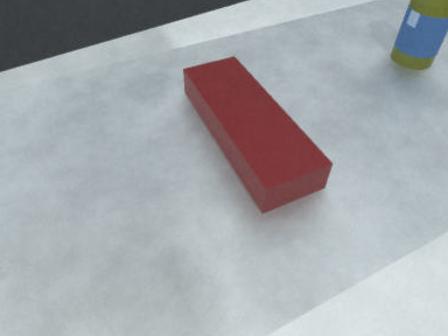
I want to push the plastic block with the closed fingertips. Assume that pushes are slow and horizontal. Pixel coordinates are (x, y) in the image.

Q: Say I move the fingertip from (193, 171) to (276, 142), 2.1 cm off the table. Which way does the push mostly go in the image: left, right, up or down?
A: right

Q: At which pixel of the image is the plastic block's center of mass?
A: (246, 121)

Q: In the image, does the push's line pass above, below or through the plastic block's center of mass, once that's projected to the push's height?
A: Below it

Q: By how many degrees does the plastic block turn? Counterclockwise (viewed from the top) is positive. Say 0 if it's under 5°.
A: 25
